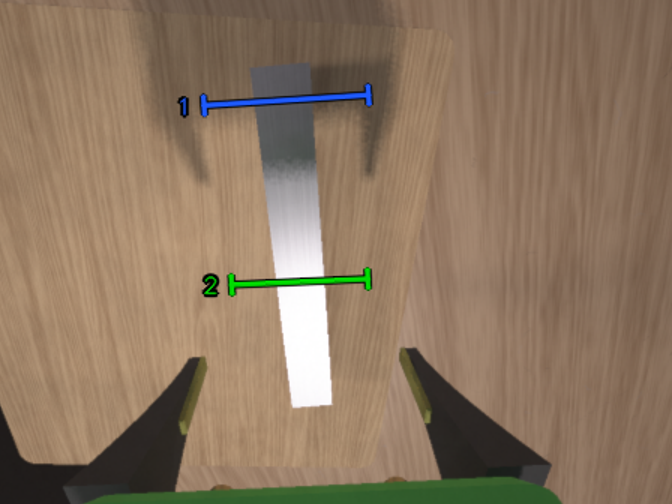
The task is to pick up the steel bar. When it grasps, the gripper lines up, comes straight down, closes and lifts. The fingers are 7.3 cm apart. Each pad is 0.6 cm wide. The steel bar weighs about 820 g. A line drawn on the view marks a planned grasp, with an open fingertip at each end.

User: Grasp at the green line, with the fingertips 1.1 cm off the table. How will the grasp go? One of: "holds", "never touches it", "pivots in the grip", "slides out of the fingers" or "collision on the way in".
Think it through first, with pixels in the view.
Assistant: Open fingertips: [231, 284] and [367, 278]
Way in: clear.
The fingers overlap it by 1.5 cm from their tips.
Width at the pads: 2.2 cm
Once gripped, the pads press on it head-on.
Weight: about 820 g
Center of mass: [298, 259], 1.4 cm horizontally from the middle of where it's gripped
The pads can hold that.
Answer: holds
